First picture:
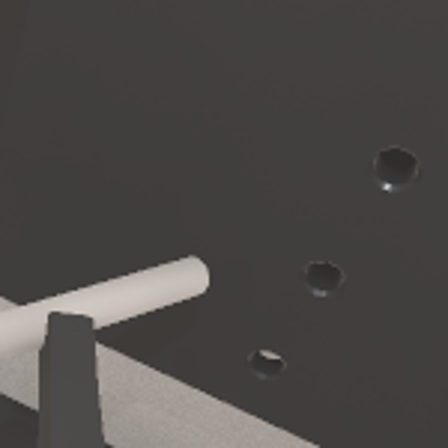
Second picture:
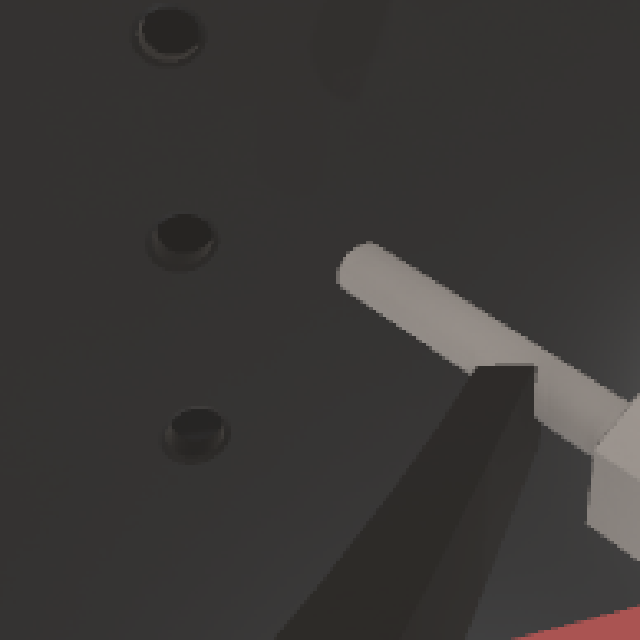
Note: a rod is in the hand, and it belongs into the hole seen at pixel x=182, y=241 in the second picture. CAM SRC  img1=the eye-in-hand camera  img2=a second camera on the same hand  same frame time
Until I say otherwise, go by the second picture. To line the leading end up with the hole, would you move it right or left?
left

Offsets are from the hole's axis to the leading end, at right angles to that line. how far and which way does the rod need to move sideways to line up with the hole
20.1 mm left
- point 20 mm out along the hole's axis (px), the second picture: (165, 299)

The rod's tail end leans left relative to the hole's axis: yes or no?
no
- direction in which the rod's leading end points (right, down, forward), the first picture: [0.73, -0.26, 0.64]
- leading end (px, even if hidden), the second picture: (356, 264)
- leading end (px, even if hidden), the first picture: (197, 274)

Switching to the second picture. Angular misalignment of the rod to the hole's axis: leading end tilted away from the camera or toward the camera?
toward
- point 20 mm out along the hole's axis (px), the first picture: (295, 359)
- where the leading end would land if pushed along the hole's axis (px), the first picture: (219, 226)
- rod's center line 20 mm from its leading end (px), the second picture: (461, 332)
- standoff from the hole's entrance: 12.9 mm
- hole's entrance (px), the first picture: (322, 279)
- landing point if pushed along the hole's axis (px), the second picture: (352, 231)

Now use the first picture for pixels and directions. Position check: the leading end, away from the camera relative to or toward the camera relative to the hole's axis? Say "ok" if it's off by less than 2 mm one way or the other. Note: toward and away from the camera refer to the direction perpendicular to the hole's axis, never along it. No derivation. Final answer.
toward

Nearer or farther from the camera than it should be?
nearer
